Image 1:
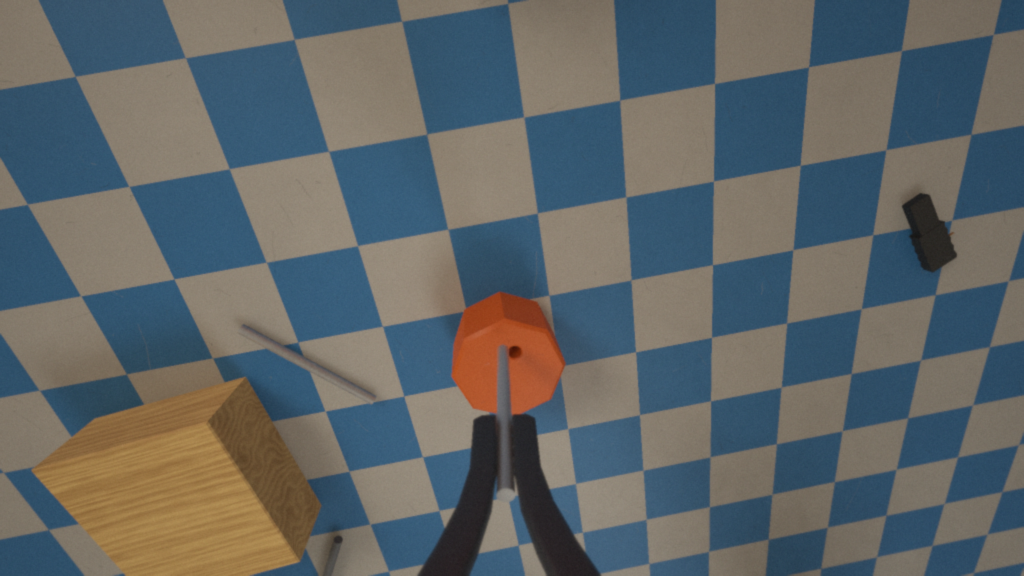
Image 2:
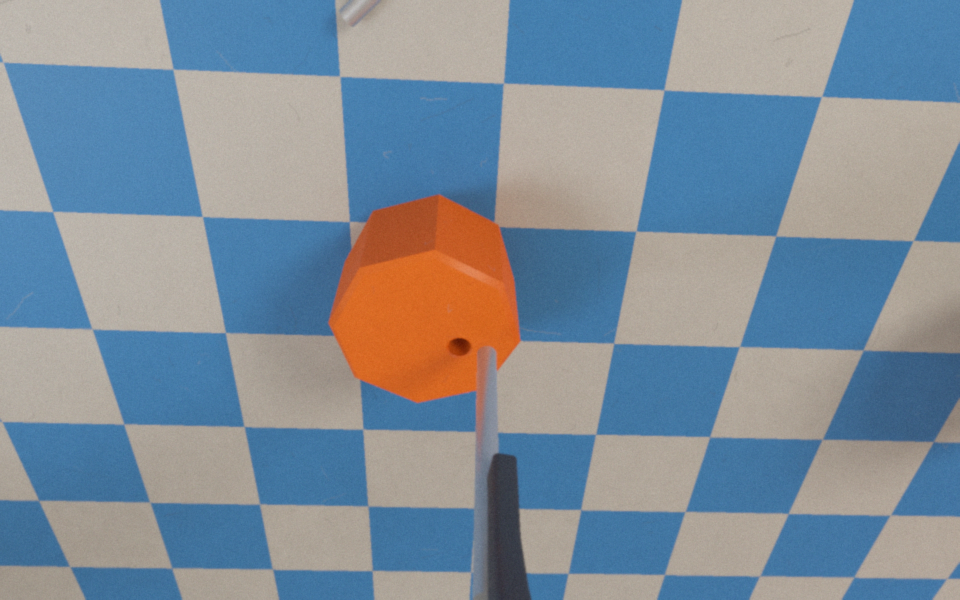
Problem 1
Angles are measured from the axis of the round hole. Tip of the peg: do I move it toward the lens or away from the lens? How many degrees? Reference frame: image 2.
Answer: Toward the lens, 3.9°

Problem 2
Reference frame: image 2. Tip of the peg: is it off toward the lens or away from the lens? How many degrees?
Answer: Away from the lens, 3.9°

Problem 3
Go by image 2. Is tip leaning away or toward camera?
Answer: away

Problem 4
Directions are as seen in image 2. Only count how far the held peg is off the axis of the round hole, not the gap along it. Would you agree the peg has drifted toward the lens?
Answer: Yes

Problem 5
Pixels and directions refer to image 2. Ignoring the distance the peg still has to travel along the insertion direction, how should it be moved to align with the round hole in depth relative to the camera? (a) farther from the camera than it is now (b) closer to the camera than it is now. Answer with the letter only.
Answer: a

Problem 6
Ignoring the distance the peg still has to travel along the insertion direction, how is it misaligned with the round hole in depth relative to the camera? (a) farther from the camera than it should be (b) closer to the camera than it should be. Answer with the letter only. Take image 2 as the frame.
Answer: b

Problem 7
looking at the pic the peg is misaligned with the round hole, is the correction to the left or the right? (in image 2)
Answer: to the left

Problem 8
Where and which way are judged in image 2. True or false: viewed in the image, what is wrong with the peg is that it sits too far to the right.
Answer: True

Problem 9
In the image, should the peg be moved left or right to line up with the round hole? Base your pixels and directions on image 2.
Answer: Left
